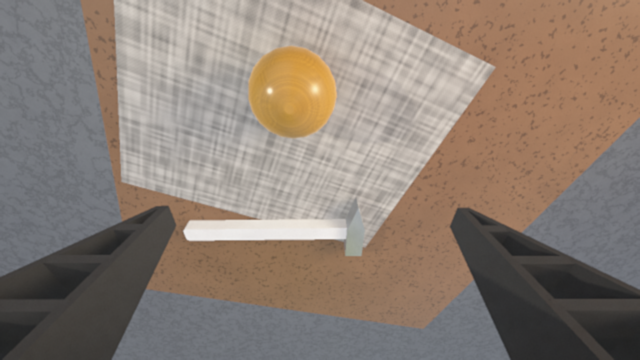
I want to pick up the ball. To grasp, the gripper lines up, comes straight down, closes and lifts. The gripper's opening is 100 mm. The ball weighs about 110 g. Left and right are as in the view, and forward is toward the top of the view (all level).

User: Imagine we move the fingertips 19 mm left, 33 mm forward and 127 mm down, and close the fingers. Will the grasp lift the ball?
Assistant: No.

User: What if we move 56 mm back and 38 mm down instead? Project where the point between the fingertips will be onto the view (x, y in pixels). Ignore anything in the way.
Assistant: [316, 243]

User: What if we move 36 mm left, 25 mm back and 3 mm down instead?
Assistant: [228, 257]

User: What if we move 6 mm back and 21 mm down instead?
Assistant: [315, 194]

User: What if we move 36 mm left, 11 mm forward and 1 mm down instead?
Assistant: [206, 190]
